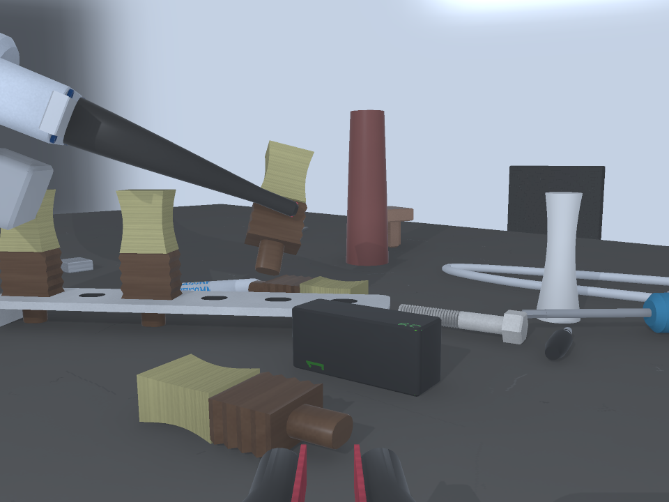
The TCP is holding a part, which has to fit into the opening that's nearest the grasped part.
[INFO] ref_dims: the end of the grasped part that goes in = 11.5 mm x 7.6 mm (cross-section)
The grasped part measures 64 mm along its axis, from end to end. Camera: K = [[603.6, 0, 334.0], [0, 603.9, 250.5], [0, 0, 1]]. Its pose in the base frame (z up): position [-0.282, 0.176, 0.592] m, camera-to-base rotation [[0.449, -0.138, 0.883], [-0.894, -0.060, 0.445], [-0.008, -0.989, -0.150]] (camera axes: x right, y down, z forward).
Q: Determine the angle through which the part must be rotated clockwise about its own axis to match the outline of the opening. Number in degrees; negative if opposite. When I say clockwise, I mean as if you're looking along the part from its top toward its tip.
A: 20

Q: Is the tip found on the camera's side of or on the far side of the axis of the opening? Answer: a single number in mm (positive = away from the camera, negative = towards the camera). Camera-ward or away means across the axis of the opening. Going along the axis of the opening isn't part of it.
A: -2

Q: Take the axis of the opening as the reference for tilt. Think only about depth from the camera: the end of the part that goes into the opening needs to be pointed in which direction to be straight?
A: Away from the camera

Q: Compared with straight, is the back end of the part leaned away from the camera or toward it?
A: Away from the camera

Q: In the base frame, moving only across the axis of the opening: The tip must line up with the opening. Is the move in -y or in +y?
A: -y

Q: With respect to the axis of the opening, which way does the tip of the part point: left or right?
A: left

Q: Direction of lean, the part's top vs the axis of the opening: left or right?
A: right

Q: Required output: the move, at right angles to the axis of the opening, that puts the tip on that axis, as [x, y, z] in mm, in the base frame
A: [4.4, -2.7, 0.0]

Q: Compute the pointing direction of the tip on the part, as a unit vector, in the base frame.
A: [-0.55, -0.13, -0.82]

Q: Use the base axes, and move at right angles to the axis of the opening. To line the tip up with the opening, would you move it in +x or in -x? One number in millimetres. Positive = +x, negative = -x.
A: 4

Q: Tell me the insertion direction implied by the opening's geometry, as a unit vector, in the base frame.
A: [0.00, 0.00, -1.00]

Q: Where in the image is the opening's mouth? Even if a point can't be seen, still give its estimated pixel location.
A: (278, 299)

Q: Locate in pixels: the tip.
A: (267, 271)

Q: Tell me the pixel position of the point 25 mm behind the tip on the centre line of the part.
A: (276, 222)

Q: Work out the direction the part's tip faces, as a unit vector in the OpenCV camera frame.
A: [-0.12, 0.90, -0.42]

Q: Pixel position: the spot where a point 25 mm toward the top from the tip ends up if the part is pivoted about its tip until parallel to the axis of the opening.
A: (265, 216)

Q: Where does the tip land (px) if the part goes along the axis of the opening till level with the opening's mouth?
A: (268, 300)
